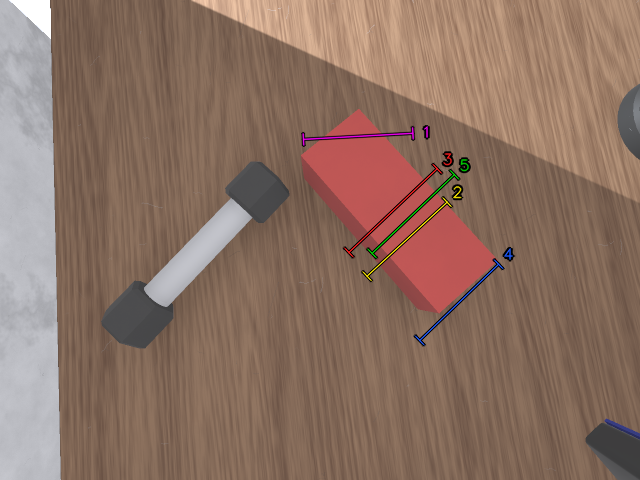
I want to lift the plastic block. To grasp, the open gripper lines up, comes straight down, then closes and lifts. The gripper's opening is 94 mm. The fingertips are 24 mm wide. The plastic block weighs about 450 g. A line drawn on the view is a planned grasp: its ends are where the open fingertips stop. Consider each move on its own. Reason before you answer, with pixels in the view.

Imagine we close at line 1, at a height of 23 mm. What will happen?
Open fingertips: (303, 139) and (412, 133)
Way in: clear.
The fingers overlap it by 33 mm from their tips.
They meet a corner or a slope.
That's too steep for friction to hold.
Answer: It slips out as the fingers close.

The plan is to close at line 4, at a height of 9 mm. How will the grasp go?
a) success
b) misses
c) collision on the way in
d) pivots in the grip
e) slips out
Open fingertips: (419, 340) and (498, 264)
Way in: clear.
Between the pads: nothing. They close 3 mm to the side of it.
Answer: b
